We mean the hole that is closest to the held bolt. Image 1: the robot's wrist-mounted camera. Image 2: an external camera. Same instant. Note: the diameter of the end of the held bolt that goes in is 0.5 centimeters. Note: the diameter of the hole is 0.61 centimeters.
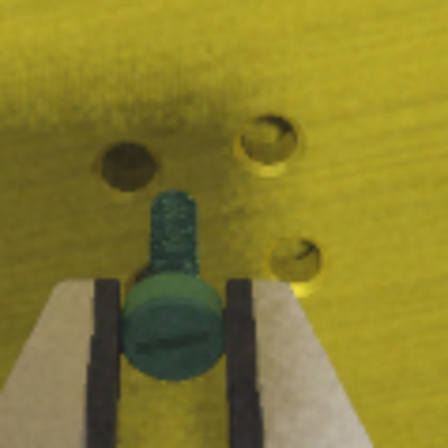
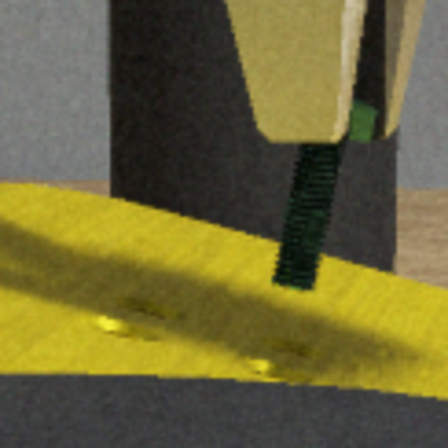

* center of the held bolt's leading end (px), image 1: [174, 208]
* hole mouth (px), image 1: [128, 172]
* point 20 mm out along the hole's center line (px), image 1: [121, 283]
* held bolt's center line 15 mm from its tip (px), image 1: [173, 304]
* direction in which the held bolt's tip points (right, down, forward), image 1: [0.01, -0.36, 0.93]
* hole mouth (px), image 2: [293, 347]
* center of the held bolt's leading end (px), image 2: [292, 286]
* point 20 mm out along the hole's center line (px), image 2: [339, 165]
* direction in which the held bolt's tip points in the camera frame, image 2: [-0.22, 0.96, 0.19]
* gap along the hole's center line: 7 mm
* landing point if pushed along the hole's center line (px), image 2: [276, 351]
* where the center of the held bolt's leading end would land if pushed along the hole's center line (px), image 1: [173, 173]
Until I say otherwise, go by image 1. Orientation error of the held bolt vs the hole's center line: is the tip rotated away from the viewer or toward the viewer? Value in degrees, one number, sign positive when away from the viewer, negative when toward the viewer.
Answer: -3
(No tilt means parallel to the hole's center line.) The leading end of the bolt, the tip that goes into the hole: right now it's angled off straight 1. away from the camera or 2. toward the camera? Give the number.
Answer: 2
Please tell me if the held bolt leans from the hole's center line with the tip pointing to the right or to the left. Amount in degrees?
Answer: 0 deg
